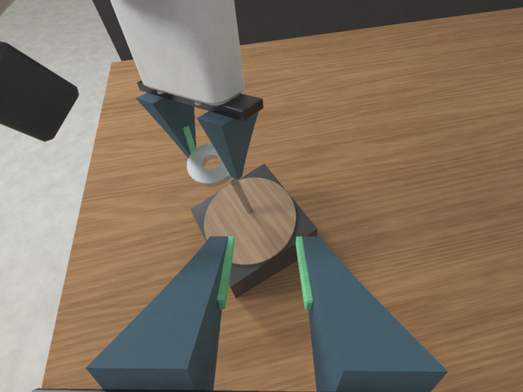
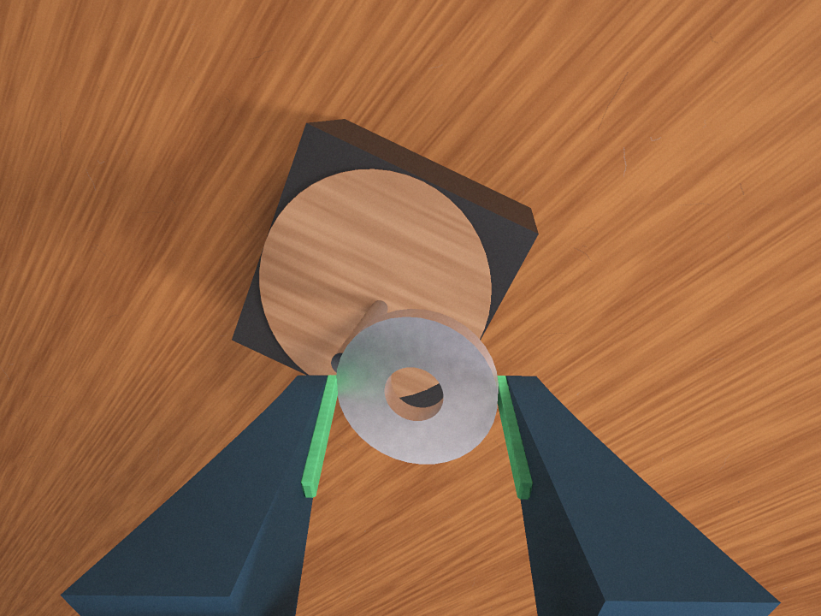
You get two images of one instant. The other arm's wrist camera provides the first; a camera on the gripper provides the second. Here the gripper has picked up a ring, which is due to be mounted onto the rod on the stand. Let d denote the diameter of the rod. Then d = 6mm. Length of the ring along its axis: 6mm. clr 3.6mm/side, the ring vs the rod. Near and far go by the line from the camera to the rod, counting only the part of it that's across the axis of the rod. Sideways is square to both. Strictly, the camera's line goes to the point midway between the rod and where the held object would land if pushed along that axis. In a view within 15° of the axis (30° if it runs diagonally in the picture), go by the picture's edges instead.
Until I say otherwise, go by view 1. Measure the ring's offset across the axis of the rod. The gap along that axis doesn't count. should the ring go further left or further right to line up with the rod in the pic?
further right

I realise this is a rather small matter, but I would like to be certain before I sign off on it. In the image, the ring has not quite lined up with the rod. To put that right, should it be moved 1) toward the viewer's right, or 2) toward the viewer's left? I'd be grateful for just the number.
1

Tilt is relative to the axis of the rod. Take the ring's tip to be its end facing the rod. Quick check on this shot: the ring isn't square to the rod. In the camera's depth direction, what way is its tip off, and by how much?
Away from the camera, 4°

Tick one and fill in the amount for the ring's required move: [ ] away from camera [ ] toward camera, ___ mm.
Toward camera, 18 mm

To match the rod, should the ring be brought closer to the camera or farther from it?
Closer

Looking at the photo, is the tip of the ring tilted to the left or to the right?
To the left.

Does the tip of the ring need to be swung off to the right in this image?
Yes.
